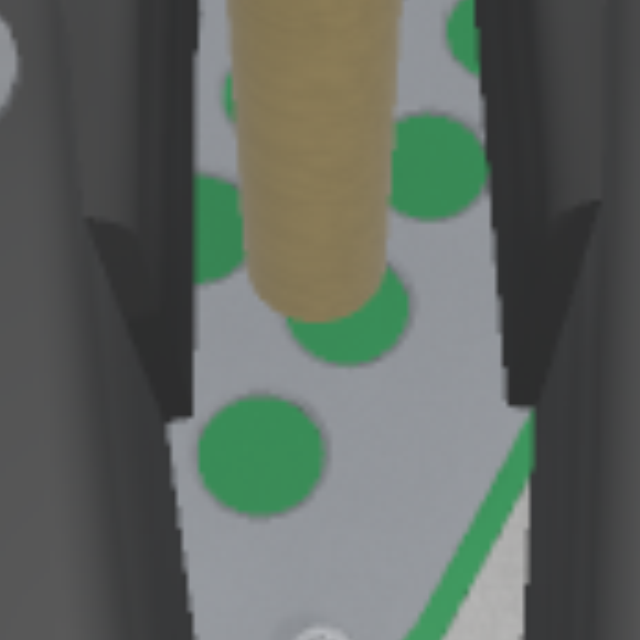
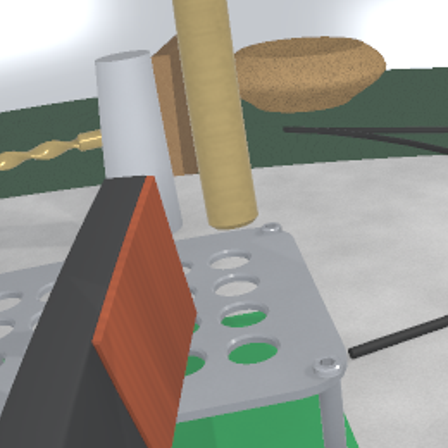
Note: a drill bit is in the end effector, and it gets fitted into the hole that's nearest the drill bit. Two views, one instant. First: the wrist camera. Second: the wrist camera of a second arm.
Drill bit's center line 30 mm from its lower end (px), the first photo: x=314, y=60
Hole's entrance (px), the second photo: x=242, y=313
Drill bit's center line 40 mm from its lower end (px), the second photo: x=205, y=40
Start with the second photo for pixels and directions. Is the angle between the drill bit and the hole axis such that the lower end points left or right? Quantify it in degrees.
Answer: Right, 3 degrees
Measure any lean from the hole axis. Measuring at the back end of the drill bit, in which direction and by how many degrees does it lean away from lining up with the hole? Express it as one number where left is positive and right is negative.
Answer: +3°
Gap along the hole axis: 25.4 mm
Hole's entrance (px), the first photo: x=346, y=303
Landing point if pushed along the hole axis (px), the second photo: x=247, y=324
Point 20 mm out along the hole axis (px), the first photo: x=344, y=228
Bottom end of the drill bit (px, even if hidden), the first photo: x=315, y=265
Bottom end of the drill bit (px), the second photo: x=234, y=223
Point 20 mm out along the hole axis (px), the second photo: x=232, y=237
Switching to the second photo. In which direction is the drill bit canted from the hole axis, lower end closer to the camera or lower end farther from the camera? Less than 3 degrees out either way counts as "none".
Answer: Closer
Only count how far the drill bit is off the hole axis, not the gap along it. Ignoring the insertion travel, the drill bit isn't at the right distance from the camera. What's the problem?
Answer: It's too close to the camera.
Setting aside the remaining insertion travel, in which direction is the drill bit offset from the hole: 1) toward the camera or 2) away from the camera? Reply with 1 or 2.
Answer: 1
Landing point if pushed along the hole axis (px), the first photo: x=322, y=355
